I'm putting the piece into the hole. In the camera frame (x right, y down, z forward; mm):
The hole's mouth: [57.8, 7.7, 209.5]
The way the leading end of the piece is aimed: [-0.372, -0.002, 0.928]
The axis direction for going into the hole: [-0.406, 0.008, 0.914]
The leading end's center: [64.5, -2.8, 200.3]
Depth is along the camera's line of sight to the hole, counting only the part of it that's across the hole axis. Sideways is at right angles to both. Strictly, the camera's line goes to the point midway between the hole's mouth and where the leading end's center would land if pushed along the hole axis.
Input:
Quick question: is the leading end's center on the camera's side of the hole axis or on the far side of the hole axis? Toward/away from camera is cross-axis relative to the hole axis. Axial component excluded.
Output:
far side
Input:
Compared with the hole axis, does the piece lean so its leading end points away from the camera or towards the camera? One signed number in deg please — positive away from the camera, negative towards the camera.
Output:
+2.1
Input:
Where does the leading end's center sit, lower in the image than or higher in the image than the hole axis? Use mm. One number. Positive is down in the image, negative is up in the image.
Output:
-10
